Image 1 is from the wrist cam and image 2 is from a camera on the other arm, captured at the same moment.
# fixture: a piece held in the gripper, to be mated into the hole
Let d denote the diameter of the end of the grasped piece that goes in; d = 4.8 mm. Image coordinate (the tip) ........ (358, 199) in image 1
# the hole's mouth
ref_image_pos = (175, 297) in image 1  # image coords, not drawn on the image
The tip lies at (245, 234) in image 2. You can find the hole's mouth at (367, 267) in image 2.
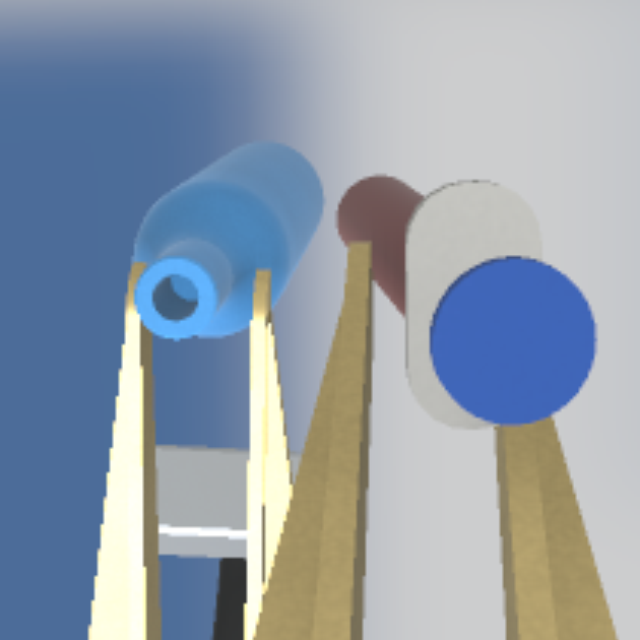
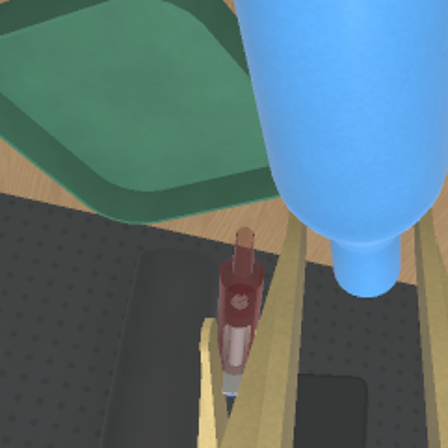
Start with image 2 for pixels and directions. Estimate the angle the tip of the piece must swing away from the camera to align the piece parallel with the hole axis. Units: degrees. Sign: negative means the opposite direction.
2.2

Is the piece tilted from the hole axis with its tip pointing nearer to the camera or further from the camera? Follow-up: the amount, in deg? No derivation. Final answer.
nearer, 2.2°

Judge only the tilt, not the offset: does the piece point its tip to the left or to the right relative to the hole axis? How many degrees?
right, 9.3°

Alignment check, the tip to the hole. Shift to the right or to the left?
right

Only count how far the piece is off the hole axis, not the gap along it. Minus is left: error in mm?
-22.4 mm

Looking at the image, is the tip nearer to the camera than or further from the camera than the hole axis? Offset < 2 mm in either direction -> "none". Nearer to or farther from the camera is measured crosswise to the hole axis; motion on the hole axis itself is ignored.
further

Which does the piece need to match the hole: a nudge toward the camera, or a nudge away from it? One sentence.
It needs a nudge toward the camera.

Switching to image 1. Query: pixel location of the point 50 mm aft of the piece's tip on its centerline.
(420, 255)

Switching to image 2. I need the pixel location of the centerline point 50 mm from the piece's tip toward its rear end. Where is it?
(238, 321)

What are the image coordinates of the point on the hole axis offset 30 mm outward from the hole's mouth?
(371, 327)

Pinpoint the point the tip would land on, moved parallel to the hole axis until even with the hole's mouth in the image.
(229, 181)

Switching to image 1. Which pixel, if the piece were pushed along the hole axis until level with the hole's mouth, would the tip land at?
(365, 181)
